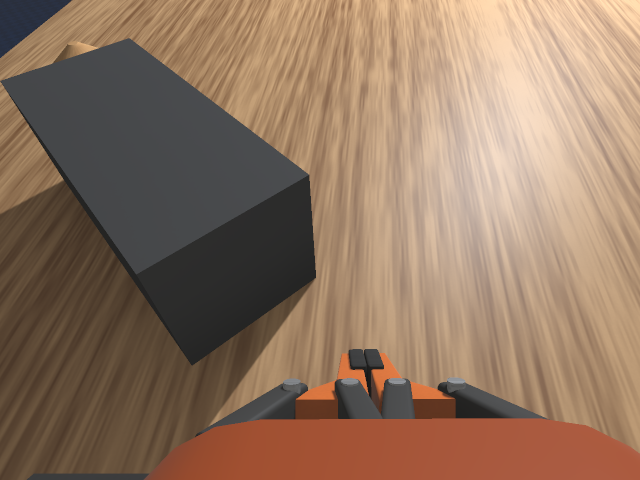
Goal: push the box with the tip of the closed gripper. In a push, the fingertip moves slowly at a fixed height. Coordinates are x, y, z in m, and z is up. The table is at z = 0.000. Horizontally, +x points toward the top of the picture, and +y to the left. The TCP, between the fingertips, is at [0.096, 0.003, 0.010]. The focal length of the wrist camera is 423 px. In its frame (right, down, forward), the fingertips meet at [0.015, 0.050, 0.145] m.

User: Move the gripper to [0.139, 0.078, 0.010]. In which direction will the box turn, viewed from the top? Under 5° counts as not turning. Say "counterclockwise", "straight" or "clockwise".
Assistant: clockwise

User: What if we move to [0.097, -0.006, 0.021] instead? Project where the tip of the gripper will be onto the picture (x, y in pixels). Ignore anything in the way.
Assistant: [392, 368]
